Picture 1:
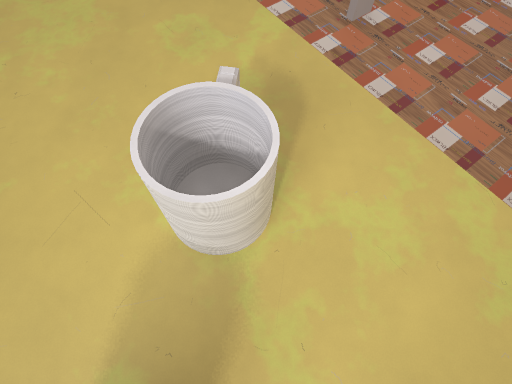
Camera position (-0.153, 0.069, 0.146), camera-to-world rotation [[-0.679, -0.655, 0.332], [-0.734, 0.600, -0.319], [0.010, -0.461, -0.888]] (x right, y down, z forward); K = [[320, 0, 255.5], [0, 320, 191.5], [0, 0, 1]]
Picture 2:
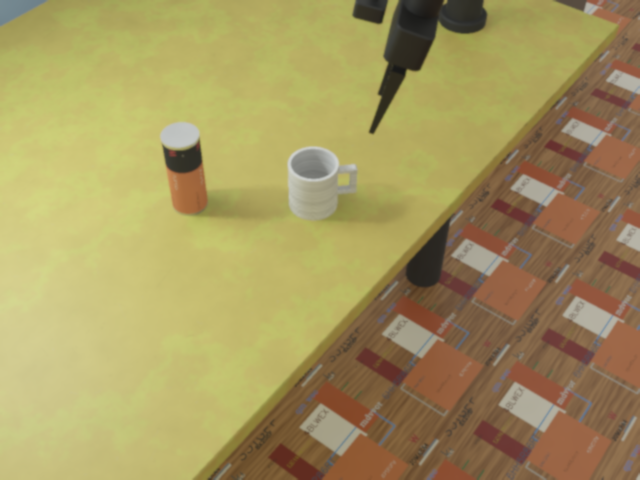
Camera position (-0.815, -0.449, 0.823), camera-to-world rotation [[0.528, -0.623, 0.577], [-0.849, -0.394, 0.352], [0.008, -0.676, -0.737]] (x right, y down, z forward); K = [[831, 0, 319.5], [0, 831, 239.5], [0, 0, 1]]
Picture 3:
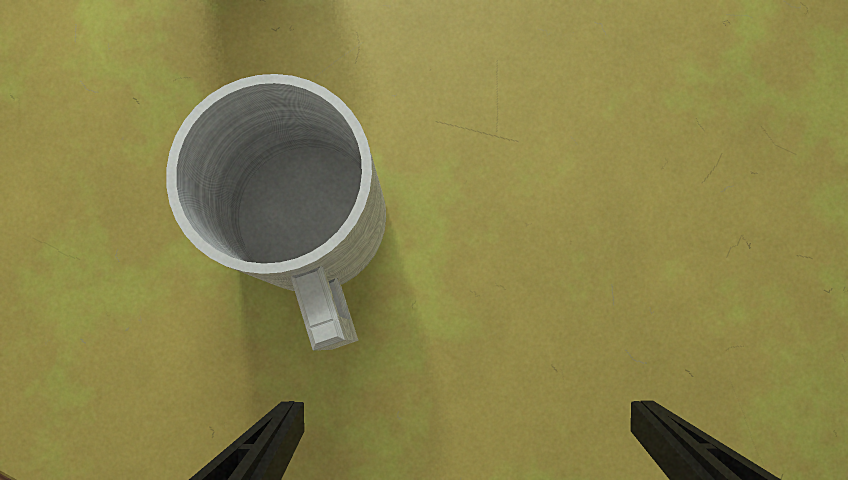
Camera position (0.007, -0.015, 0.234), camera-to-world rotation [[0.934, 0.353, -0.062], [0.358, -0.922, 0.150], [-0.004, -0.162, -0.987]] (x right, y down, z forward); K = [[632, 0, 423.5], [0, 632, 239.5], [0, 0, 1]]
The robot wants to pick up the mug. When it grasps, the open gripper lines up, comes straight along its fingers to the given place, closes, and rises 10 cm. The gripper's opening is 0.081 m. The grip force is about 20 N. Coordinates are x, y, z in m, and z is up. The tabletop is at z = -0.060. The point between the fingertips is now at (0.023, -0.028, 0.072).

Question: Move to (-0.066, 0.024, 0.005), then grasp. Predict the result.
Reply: It's held firmly, and lifts cleanly.

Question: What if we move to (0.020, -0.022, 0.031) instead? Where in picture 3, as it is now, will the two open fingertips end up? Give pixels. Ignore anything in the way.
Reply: (330, 379) and (587, 378)

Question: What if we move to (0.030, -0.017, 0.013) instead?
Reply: (368, 373) and (605, 373)
